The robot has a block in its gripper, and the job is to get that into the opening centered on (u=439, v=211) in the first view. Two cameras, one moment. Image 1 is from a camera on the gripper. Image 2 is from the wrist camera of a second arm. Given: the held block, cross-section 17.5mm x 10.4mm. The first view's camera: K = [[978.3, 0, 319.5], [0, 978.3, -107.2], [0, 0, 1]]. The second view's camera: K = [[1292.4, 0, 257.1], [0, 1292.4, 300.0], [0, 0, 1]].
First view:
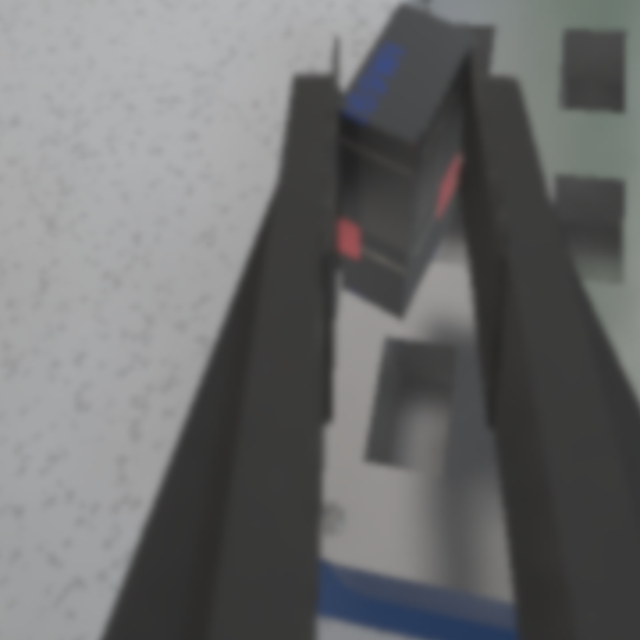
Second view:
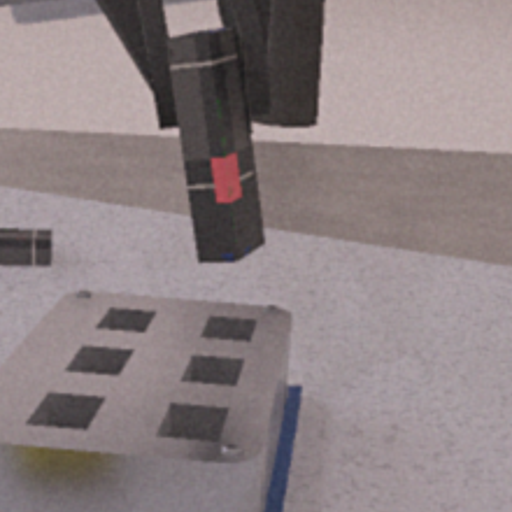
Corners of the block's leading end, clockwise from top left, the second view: (197, 263), (226, 245), (265, 244), (238, 262)
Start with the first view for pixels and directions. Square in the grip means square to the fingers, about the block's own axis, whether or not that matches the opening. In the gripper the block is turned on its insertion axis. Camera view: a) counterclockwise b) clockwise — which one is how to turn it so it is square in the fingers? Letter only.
a
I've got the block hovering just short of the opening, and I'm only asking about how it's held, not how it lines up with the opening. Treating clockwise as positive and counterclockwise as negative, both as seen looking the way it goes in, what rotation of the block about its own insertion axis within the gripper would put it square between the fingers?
-27°
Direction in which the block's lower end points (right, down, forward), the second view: [0.13, 0.96, 0.25]
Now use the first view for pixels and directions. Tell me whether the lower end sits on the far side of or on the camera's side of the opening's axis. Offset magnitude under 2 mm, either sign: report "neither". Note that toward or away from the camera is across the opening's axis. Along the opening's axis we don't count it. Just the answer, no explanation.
Camera's side
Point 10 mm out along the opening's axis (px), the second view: (215, 328)
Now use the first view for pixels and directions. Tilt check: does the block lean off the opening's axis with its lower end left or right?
Left
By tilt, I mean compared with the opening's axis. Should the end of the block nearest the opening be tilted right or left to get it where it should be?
right
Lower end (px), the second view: (232, 253)
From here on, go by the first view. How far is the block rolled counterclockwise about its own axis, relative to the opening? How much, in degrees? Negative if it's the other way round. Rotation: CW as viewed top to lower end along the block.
-17
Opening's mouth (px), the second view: (213, 369)
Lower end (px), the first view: (396, 255)
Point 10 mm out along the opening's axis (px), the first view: (432, 184)
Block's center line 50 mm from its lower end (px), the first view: (406, 80)
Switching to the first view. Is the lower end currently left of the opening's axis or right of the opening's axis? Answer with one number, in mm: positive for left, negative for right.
9
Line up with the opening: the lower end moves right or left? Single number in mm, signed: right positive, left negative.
9
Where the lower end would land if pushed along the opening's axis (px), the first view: (418, 315)
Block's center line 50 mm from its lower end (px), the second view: (203, 43)
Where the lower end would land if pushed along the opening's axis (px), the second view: (227, 345)
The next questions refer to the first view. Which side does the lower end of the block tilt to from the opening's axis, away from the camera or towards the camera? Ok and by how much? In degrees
Away, 5°
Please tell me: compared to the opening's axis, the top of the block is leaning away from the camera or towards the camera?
Towards
